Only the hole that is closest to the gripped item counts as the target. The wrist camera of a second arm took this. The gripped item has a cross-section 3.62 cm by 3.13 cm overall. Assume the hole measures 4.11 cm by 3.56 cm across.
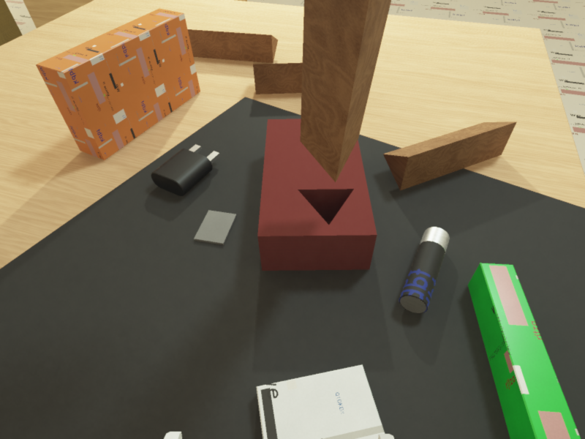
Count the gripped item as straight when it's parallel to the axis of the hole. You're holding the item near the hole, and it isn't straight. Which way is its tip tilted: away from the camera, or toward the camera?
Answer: away

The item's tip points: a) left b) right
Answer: a

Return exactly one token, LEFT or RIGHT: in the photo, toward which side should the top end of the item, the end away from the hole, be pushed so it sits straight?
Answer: LEFT

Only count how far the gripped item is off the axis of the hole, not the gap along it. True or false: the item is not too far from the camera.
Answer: True

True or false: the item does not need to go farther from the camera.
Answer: False

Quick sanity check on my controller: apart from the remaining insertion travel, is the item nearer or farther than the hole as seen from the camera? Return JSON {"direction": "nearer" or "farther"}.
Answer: {"direction": "nearer"}

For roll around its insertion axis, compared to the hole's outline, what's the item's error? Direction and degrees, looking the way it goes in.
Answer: Counterclockwise 4°
